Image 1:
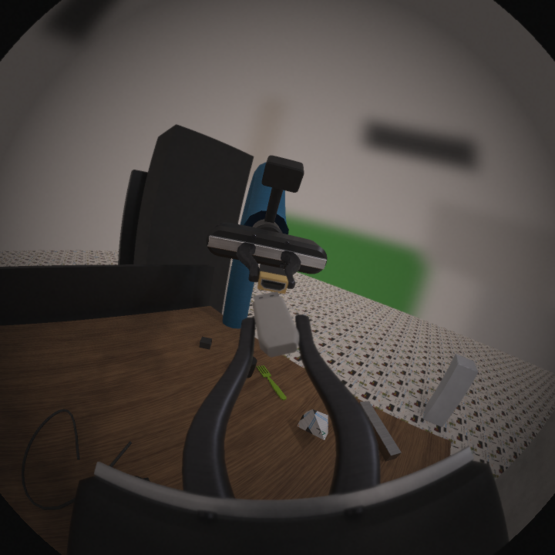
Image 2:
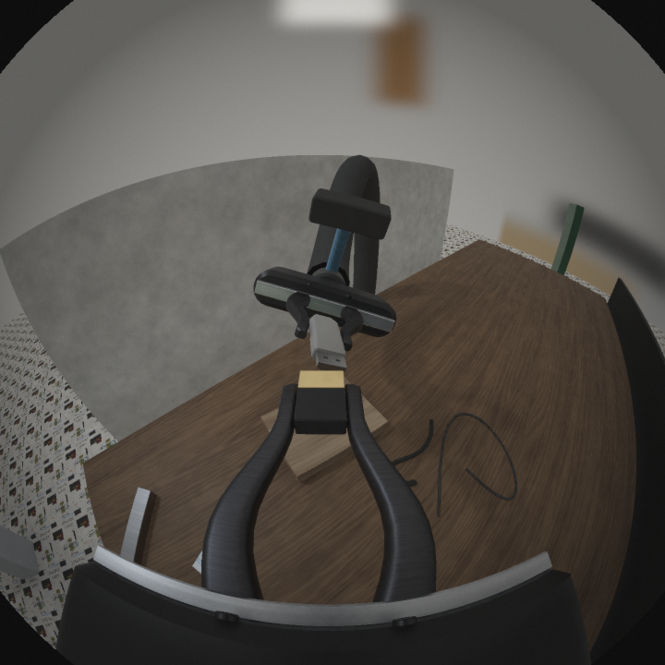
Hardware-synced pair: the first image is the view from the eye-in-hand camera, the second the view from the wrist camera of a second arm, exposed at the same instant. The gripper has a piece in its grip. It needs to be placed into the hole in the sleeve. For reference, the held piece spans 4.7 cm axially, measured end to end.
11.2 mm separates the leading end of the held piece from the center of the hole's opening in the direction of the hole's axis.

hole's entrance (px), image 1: [272, 285]
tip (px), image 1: [265, 296]
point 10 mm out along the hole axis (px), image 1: [273, 292]
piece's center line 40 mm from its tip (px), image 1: [278, 338]
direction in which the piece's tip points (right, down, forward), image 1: [-0.18, -0.36, 0.91]
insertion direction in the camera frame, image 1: [-0.07, -0.35, 0.93]
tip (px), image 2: [331, 368]
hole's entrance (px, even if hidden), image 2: [321, 378]
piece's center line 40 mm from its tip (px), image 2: [323, 325]
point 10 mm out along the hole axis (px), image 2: [322, 364]
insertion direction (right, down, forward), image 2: [0.01, 0.51, -0.86]
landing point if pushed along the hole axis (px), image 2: [331, 384]
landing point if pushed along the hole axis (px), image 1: [265, 289]

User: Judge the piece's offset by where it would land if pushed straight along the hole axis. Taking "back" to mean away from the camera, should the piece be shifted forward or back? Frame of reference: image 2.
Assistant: forward

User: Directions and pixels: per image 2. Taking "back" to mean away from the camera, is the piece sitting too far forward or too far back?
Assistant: too far back

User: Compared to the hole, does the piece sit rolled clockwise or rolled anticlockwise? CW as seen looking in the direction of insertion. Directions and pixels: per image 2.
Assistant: anticlockwise

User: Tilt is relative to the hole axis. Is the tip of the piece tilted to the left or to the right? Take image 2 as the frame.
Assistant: The tip is tilted to the right.

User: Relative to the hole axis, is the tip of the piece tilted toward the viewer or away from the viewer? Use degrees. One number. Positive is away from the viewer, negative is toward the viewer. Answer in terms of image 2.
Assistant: 0

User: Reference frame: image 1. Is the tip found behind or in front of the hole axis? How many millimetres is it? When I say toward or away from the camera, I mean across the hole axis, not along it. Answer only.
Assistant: behind, 2 mm

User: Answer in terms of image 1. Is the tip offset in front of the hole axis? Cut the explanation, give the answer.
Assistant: no
